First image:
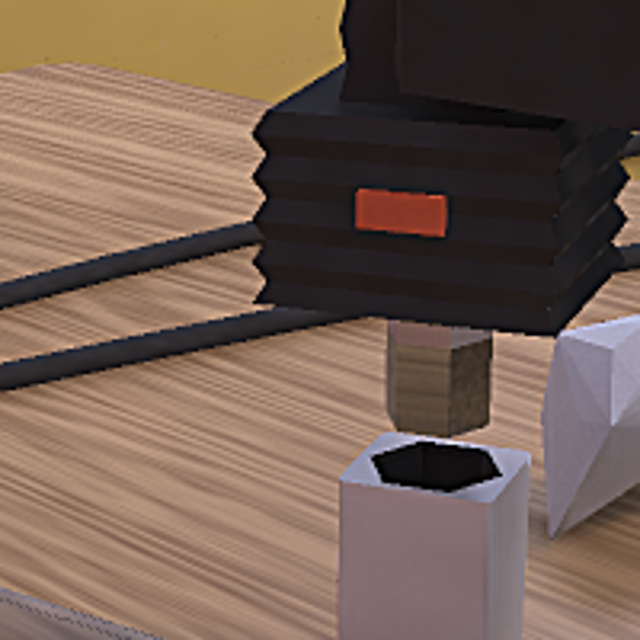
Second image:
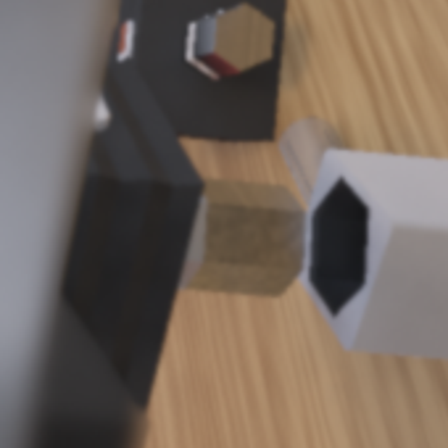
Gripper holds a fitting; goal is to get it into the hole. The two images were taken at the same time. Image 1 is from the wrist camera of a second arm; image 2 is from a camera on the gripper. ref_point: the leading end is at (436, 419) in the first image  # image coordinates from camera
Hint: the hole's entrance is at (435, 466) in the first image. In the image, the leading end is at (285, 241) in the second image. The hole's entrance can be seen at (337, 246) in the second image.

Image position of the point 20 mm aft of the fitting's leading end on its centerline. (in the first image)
(440, 267)
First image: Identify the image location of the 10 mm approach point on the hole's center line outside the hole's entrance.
(437, 392)
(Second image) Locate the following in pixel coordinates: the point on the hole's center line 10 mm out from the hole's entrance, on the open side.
(255, 238)
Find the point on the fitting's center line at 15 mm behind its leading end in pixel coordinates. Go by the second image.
(161, 230)
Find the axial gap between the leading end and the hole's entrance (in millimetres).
6.3
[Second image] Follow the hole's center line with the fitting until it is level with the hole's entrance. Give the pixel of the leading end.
(337, 246)
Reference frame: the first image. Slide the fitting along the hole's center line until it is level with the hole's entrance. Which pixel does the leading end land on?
(435, 466)
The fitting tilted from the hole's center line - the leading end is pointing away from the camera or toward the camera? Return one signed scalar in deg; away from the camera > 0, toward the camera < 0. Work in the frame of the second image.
0
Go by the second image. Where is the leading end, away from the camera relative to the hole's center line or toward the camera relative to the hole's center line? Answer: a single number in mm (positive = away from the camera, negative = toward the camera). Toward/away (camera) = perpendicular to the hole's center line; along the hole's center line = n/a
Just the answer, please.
0.0
